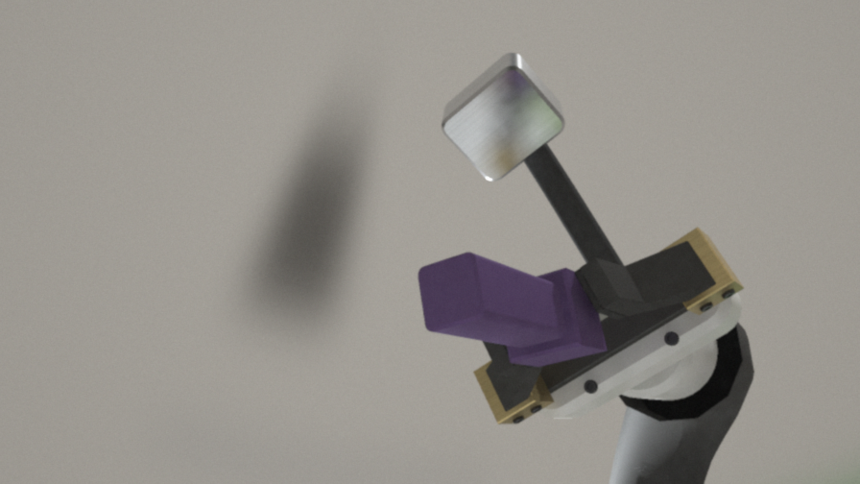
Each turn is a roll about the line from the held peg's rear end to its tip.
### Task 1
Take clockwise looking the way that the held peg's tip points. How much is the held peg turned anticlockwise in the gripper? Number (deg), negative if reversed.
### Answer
18

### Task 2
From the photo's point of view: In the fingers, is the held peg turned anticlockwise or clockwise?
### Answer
clockwise
